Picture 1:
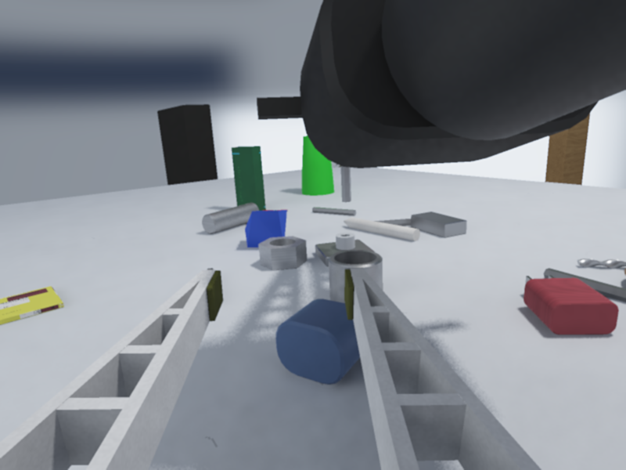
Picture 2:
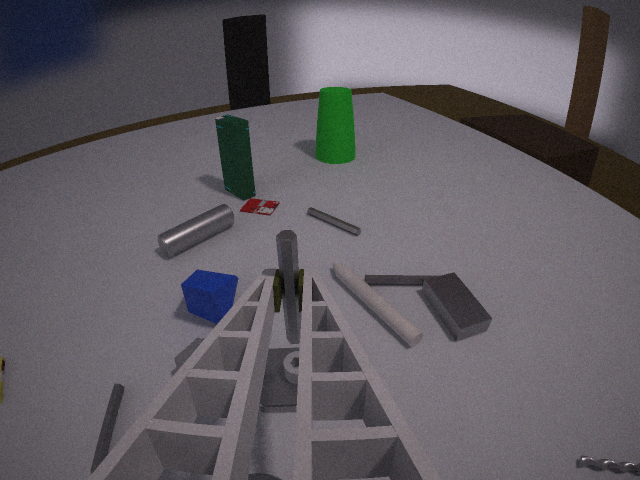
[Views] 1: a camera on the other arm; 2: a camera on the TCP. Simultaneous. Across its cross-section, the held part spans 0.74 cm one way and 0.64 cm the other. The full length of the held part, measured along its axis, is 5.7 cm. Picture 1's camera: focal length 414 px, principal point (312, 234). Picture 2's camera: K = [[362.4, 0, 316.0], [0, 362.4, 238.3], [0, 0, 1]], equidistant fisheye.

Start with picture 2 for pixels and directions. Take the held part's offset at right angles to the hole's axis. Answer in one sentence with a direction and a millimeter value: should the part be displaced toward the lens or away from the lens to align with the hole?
It should be displaced 7.3 mm away from the lens.
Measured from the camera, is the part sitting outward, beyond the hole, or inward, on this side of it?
Inward
